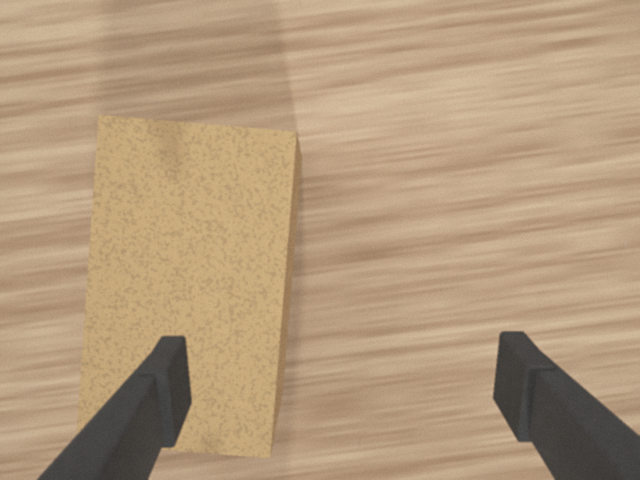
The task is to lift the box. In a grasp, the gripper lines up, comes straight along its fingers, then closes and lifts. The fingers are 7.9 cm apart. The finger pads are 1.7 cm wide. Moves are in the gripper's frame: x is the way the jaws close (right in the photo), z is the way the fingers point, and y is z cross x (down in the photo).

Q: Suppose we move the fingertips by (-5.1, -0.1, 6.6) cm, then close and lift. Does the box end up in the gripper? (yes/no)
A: yes

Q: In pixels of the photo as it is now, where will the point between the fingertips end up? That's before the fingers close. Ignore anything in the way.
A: (202, 275)

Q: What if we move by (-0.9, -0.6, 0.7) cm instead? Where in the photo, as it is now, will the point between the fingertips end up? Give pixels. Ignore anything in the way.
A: (306, 333)
